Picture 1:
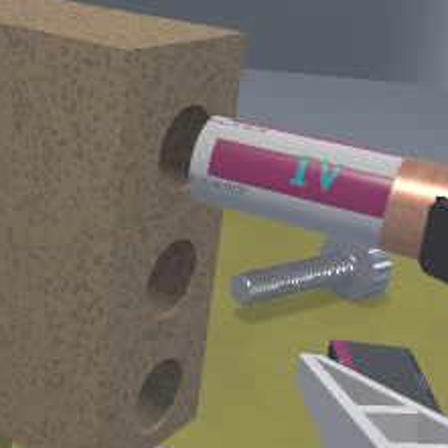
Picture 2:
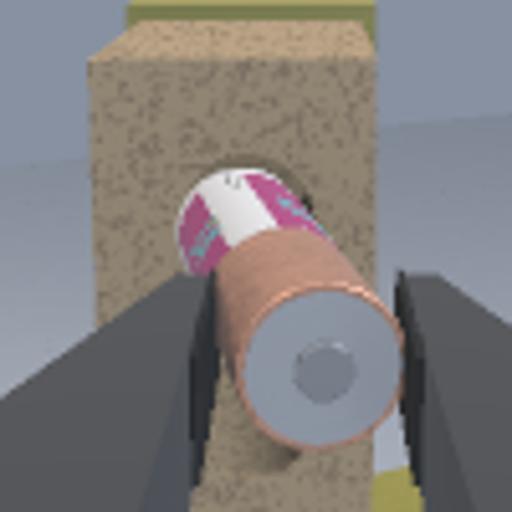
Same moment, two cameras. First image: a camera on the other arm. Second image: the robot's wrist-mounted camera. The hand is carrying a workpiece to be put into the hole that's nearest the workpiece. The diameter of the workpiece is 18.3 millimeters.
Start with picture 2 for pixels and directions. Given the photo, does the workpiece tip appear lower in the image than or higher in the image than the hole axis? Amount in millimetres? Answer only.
0.4 mm lower
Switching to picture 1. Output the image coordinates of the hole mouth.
(186, 148)
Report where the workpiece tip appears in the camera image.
(206, 158)
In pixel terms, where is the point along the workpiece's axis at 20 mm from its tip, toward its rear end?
(299, 180)
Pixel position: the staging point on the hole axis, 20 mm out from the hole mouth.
(268, 173)
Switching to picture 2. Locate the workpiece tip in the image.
(239, 230)
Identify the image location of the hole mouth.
(247, 219)
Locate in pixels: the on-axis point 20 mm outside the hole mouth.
(242, 250)
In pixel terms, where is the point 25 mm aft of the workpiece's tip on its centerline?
(265, 273)
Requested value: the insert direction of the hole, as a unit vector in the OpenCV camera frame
[0.00, -0.27, 0.96]
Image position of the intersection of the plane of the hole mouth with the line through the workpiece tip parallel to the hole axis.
(241, 221)
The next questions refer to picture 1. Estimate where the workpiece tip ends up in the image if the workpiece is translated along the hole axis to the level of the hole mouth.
(183, 151)
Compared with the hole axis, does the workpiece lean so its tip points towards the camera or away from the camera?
Towards
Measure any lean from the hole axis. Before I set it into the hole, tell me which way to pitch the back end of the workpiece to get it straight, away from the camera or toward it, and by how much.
Toward the camera by 9.6°
